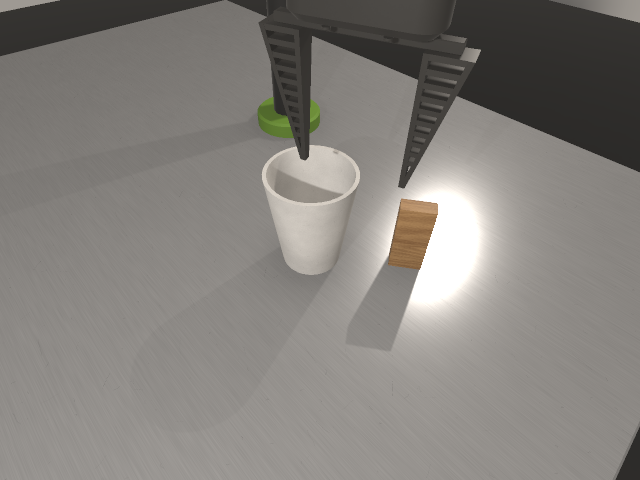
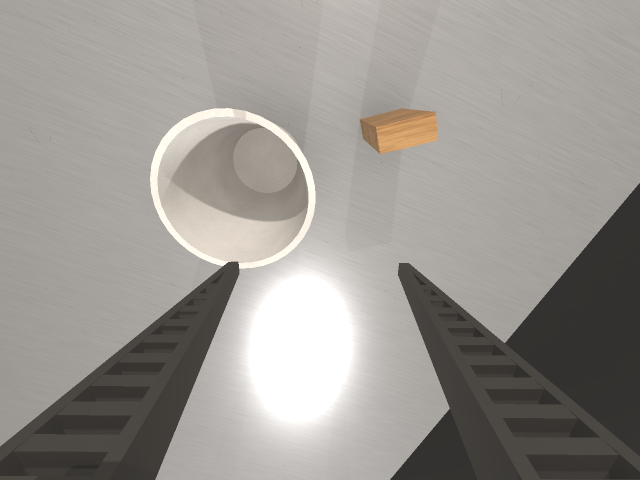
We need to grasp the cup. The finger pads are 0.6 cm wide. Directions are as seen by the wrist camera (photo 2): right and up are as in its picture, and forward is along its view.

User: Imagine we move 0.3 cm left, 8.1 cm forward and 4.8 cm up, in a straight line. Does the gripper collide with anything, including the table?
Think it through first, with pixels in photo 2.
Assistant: Path of the gripper's tip: (318, 268) to (315, 189)
Height above the table: 13.3 cm to 3.9 cm
Nothing is in the way.
Answer: No.
